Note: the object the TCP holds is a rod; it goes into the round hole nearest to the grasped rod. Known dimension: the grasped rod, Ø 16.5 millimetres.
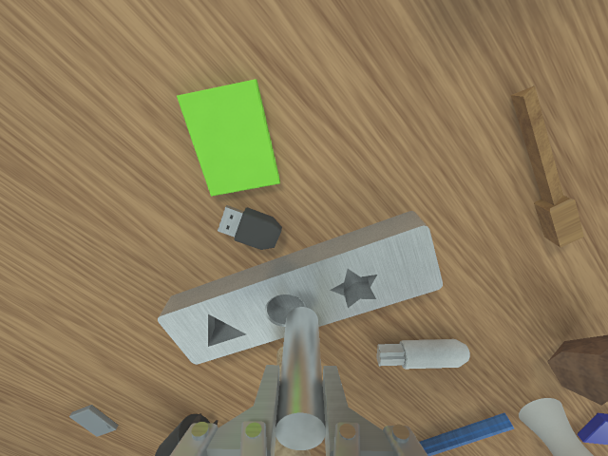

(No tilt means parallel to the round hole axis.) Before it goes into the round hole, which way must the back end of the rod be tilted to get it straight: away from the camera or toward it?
The back end must be tilted 8° away from the camera.
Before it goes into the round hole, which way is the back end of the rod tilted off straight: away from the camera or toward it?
The back end is tilted 8° toward the camera.
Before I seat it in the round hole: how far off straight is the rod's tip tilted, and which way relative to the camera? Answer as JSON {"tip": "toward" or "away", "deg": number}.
{"tip": "away", "deg": 8}
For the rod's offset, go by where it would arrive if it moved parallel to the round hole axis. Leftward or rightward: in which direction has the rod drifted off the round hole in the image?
Rightward
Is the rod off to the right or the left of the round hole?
It's off to the right.
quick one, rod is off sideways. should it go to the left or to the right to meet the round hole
to the left
